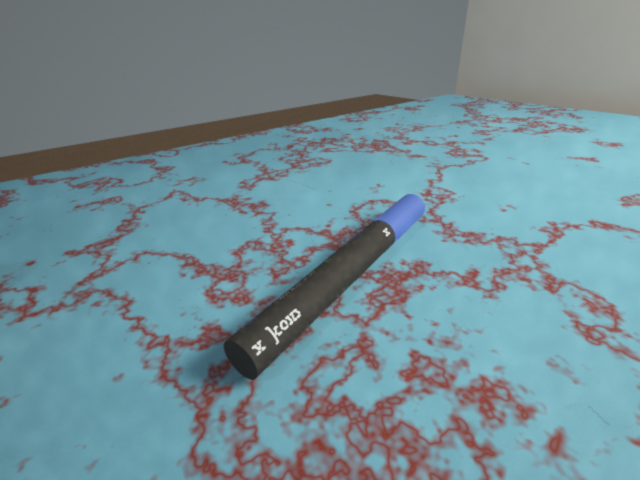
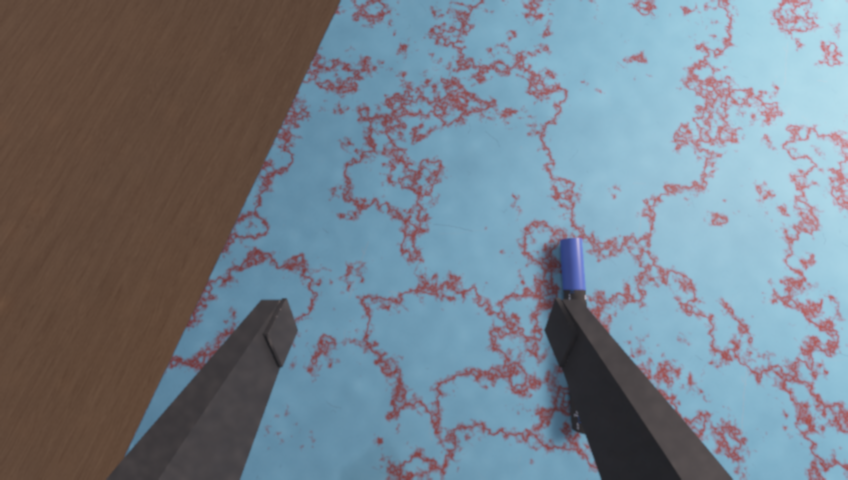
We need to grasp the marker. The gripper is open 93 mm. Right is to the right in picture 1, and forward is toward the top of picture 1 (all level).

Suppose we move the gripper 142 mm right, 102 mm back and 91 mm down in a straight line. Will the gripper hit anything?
No.
